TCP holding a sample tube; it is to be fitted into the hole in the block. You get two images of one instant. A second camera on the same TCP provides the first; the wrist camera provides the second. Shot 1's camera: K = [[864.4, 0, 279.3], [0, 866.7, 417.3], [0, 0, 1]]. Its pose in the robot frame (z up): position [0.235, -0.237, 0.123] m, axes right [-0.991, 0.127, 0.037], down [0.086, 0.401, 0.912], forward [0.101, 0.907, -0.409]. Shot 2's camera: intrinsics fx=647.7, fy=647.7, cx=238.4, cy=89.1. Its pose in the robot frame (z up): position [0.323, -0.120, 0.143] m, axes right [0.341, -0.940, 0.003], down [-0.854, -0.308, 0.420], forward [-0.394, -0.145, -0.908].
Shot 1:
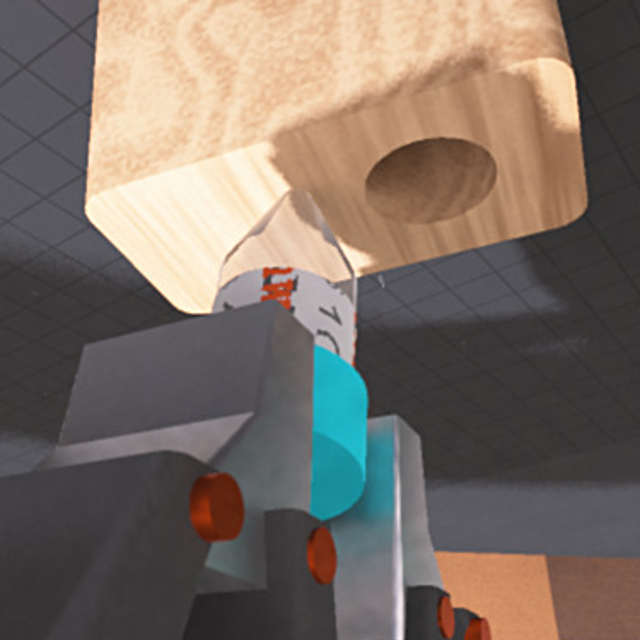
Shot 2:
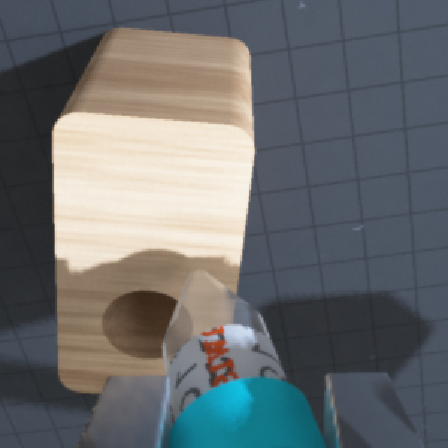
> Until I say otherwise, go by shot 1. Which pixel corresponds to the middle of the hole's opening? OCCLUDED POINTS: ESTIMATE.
[430, 183]
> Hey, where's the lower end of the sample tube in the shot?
[297, 201]
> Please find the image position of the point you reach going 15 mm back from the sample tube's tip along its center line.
[288, 280]
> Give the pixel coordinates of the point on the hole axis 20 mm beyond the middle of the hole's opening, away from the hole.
[446, 306]
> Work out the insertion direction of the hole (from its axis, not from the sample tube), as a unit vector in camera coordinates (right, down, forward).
[-0.04, -0.91, 0.41]
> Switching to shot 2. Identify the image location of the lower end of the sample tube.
[197, 279]
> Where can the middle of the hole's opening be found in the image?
[147, 325]
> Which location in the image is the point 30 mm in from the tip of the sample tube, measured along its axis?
[234, 413]
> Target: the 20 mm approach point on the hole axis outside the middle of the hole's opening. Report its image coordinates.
[133, 411]
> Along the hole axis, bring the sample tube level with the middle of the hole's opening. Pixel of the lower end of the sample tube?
[198, 264]
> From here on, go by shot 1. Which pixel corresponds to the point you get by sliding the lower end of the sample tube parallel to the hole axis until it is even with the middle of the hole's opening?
[295, 176]
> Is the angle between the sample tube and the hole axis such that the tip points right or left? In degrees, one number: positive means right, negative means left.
5.3
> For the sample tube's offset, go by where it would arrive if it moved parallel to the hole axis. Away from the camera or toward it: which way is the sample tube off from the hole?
toward
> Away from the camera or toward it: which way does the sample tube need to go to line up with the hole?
away
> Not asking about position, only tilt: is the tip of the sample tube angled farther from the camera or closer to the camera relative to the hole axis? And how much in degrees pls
Farther, 12.6 deg
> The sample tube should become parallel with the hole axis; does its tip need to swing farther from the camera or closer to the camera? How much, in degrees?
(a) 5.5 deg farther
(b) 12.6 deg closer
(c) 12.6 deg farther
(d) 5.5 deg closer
b
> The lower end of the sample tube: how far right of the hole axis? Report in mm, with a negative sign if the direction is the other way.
-18.4
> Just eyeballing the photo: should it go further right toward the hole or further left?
It should go further right.
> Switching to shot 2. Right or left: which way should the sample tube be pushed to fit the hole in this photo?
It should be pushed to the left.
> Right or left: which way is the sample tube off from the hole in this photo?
It's off to the right.
